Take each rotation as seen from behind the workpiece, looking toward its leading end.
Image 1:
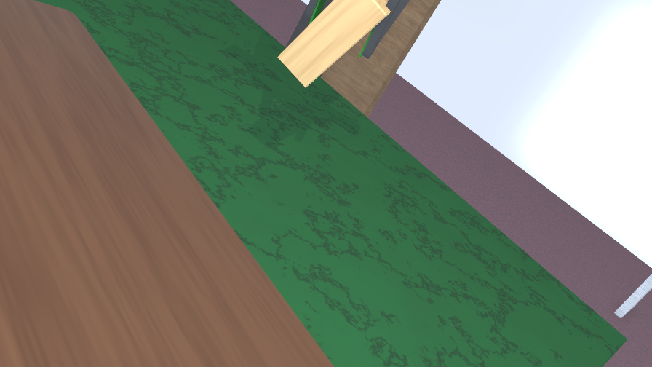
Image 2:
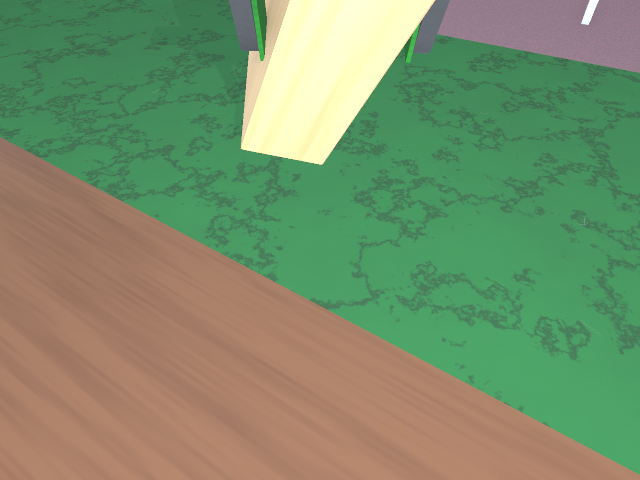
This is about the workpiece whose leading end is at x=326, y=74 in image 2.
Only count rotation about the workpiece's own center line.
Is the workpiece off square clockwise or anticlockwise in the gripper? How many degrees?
19° anticlockwise
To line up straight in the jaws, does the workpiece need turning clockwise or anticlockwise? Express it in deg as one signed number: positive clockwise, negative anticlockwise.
19
